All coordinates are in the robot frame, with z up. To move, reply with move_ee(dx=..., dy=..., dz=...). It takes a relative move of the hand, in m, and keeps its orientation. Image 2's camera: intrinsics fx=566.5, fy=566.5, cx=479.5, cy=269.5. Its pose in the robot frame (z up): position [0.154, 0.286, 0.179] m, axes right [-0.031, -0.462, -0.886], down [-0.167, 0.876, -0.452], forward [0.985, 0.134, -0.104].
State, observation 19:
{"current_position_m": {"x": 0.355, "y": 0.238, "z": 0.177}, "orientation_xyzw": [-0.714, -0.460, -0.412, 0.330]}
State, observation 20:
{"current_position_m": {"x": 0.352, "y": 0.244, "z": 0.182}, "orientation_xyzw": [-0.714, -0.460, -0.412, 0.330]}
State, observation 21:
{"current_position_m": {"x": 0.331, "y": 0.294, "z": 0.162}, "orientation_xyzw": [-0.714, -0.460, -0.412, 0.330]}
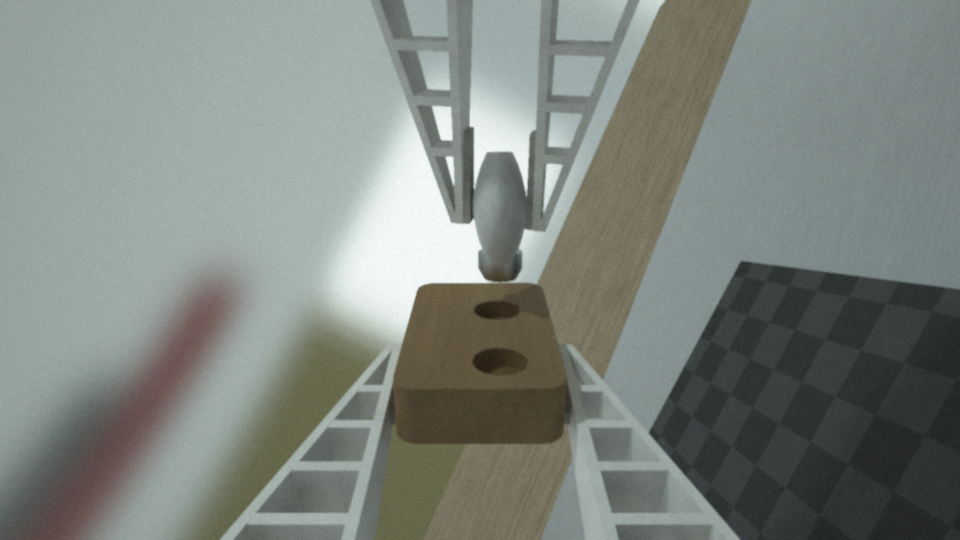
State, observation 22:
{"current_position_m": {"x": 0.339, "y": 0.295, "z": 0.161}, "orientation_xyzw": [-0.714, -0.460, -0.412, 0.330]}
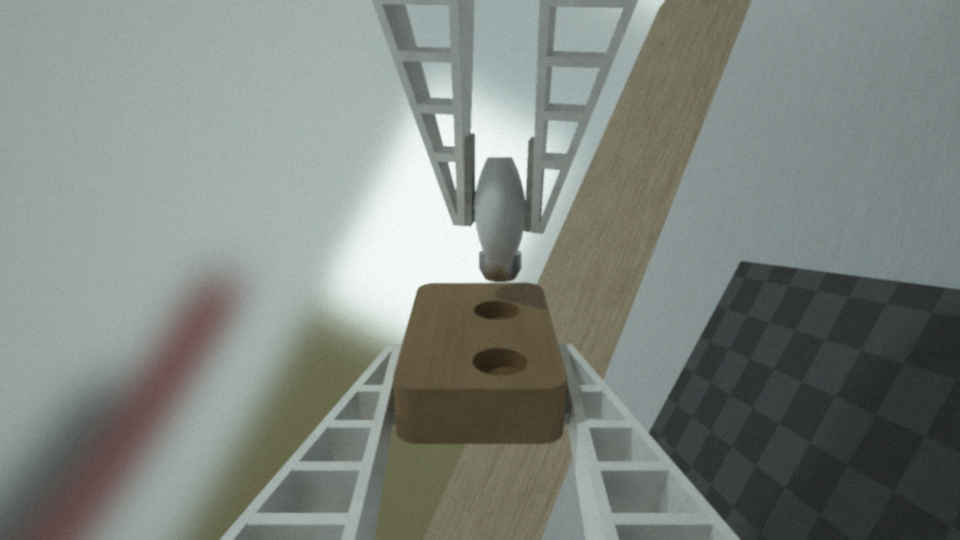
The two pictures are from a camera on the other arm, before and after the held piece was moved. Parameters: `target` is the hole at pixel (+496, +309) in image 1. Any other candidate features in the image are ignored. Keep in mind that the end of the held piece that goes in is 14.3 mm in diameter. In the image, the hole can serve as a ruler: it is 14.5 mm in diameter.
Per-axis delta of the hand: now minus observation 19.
{"x": -0.016, "y": 0.057, "z": -0.016}
